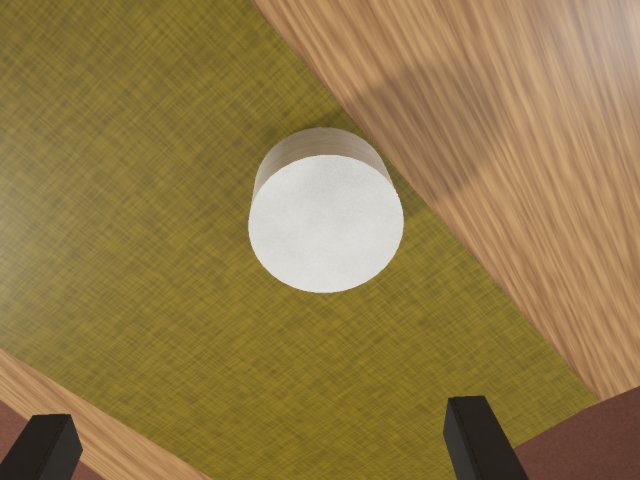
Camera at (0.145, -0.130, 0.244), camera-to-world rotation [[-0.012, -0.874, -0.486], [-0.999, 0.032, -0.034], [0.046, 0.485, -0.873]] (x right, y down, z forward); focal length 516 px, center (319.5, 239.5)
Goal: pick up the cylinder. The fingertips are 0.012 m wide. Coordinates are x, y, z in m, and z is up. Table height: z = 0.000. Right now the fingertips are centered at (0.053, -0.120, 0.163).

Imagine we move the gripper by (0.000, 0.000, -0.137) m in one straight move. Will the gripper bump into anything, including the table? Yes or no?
Yes
